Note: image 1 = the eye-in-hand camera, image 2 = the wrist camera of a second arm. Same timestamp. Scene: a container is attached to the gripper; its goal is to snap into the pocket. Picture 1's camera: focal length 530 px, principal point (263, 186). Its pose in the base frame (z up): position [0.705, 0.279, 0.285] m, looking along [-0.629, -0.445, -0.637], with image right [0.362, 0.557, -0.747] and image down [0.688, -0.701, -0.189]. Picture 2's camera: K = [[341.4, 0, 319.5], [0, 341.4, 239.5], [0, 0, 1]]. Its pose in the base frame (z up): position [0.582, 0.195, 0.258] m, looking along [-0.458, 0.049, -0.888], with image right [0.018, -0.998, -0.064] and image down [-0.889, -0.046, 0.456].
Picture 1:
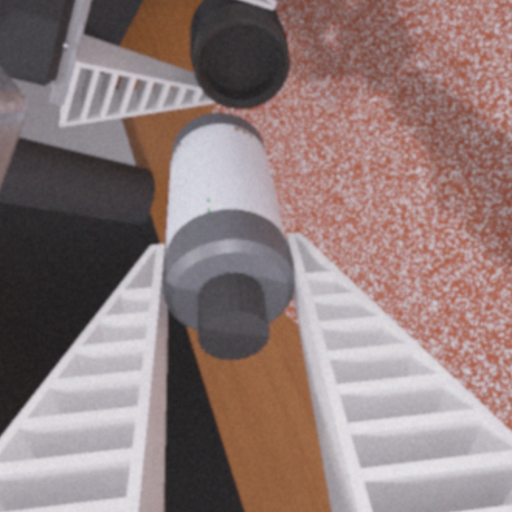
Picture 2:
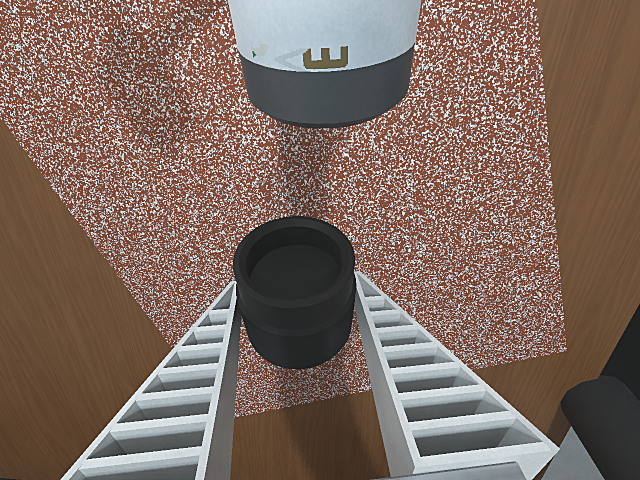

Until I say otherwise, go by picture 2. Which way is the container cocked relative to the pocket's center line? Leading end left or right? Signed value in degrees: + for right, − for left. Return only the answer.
+2.7
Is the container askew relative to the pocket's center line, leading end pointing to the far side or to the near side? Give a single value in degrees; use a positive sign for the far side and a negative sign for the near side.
+1.2
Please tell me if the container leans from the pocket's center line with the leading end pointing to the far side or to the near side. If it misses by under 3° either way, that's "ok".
ok
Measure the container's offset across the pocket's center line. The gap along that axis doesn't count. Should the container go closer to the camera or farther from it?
Farther
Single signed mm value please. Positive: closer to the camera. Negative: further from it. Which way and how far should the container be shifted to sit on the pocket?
-9.1
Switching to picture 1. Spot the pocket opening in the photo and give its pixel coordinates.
(242, 66)
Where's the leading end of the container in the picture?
(218, 151)
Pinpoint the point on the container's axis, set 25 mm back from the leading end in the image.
(222, 192)
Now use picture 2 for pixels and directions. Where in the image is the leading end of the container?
(327, 94)
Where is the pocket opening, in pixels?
(294, 255)
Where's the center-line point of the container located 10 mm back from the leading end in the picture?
(325, 38)
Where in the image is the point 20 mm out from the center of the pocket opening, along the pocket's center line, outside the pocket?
(290, 210)
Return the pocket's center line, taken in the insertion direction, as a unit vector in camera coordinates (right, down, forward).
[0.00, 0.70, 0.71]
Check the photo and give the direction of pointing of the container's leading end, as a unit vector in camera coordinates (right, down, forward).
[0.05, 0.68, 0.73]
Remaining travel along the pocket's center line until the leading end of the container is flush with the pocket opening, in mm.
58.1 mm
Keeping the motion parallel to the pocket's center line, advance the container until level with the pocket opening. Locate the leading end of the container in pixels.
(325, 275)
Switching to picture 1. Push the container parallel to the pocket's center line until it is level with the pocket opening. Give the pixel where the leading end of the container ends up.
(213, 78)
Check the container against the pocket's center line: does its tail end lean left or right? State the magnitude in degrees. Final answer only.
0.4° right
